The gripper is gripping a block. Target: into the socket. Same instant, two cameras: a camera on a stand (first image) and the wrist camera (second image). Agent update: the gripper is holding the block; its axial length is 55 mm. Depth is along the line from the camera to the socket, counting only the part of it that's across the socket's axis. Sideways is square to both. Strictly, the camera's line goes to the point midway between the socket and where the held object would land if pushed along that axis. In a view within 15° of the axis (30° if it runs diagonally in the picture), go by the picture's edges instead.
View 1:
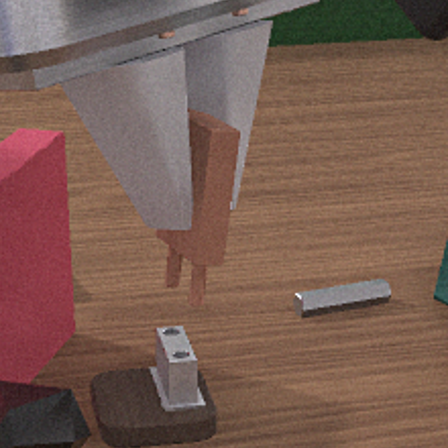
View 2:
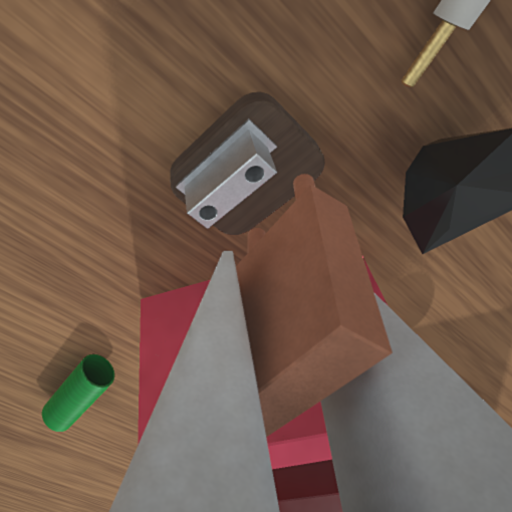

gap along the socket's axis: 21.6 mm
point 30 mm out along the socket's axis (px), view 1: (173, 255)
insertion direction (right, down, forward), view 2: [0.01, -0.68, 0.74]
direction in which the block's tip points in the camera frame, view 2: [0.16, -0.63, 0.76]
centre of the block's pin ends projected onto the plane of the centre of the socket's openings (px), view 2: (263, 164)
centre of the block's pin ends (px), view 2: (278, 209)
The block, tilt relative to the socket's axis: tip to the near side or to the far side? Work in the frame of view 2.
far side
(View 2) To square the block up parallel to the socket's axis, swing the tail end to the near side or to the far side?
far side
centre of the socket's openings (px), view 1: (175, 342)
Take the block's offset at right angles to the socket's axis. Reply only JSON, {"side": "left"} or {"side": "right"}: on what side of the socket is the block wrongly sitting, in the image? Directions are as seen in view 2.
{"side": "right"}
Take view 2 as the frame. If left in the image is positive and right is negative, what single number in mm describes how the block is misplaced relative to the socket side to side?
-11.2 mm
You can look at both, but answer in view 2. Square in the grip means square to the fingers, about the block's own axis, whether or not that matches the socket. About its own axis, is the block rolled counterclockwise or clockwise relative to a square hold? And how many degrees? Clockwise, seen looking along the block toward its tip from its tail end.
clockwise, 27.7°
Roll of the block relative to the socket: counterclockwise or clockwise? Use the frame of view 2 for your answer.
counterclockwise
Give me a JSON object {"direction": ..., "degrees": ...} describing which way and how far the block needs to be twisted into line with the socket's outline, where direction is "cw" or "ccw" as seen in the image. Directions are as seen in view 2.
{"direction": "cw", "degrees": 14.1}
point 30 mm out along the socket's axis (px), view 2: (245, 261)
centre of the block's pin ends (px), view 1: (183, 295)
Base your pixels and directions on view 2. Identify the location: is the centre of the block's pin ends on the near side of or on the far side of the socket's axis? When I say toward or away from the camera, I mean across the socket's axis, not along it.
near side
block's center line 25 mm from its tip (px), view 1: (192, 216)
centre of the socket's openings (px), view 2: (230, 194)
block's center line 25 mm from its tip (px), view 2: (285, 272)
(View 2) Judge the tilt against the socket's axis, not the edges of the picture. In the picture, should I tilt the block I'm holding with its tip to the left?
Yes
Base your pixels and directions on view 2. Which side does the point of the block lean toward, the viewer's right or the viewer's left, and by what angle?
The viewer's right, 7.1°
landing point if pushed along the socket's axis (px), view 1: (184, 359)
